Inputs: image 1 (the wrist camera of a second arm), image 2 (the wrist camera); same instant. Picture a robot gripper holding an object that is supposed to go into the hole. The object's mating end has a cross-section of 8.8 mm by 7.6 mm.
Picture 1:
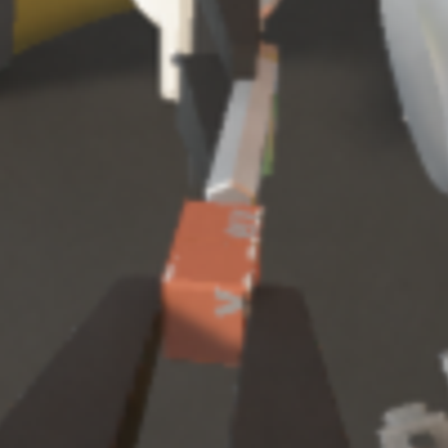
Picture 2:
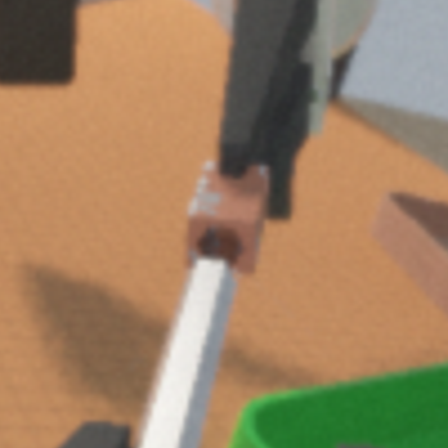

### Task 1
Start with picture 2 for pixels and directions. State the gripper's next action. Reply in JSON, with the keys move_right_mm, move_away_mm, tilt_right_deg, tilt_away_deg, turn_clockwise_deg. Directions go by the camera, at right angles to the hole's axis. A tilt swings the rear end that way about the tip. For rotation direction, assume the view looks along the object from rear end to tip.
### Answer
{"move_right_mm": 0.0, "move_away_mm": 0.0, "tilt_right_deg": 0, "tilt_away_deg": 0, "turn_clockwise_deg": 0}
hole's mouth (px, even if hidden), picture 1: (222, 240)
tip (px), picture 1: (230, 206)
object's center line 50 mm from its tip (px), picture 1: (253, 95)
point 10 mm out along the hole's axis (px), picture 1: (229, 210)
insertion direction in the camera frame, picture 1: [-0.02, 0.34, -0.94]
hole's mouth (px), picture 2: (220, 246)
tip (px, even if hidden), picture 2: (211, 278)
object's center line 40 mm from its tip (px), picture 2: (172, 423)
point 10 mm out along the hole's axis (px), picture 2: (212, 274)
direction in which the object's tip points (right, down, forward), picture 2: [0.06, -0.50, 0.86]
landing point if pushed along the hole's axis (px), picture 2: (220, 246)
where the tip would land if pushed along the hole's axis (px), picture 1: (222, 240)
